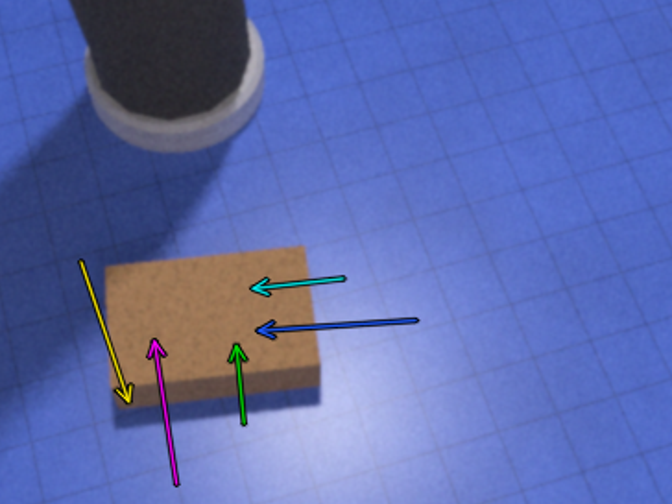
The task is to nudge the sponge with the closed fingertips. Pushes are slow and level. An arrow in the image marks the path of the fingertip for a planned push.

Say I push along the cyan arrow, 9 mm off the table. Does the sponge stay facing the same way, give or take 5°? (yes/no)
no

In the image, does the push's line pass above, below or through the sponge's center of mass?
Above it

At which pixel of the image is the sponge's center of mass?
[212, 326]

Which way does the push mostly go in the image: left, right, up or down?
left

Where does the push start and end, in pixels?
From [343, 278] to [253, 288]
